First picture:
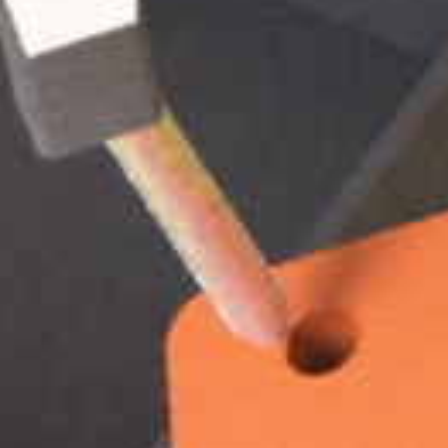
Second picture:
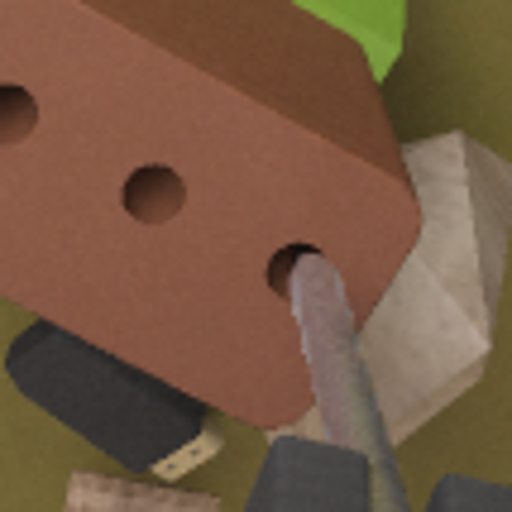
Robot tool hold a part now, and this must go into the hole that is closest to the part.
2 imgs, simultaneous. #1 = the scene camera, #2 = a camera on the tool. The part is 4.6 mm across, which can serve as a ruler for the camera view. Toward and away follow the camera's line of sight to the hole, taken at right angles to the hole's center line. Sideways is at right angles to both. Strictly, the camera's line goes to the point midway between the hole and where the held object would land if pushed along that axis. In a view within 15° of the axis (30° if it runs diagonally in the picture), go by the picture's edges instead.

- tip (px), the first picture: [272, 333]
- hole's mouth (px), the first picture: [322, 341]
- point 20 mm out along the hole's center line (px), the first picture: [214, 175]
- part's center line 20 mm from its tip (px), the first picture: [155, 155]
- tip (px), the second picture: [309, 265]
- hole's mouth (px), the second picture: [297, 272]
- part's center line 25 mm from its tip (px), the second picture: [361, 453]
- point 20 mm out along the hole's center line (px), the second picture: [322, 409]
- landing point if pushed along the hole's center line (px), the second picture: [305, 246]
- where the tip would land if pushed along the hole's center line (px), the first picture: [290, 359]
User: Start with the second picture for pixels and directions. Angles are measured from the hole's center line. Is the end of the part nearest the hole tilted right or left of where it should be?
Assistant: left
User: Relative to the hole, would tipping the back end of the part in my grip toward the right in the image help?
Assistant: No
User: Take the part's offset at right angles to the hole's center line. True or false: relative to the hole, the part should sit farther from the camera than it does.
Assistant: True
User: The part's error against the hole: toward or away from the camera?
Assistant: Toward
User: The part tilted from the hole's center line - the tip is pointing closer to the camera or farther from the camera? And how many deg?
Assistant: closer, 1 deg
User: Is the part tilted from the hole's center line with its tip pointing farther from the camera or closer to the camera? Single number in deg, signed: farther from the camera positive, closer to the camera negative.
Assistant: -1
